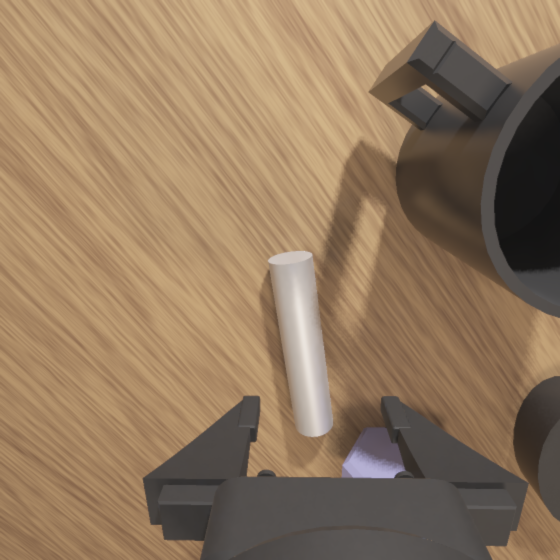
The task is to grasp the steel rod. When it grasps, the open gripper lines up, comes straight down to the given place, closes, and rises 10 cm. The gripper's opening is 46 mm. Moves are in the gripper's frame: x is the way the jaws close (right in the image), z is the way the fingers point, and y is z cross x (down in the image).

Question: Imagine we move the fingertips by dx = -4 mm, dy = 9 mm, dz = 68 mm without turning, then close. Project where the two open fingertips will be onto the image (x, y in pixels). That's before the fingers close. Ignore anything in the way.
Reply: (264, 340) and (345, 340)

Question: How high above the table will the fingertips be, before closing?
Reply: 7 mm

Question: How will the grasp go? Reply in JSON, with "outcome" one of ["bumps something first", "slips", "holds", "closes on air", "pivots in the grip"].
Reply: {"outcome": "holds"}

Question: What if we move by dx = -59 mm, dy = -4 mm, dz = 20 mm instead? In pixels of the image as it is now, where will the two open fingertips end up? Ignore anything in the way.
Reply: (130, 364) and (234, 364)

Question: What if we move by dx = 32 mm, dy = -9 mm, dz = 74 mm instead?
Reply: (327, 305) and (410, 305)
